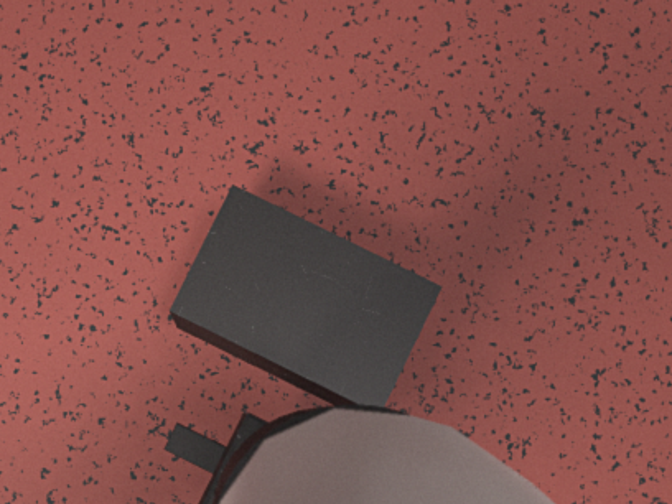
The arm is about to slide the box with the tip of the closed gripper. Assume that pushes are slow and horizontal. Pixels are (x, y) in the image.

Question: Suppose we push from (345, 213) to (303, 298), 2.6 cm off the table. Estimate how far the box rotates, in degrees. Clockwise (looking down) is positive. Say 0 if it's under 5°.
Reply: 0
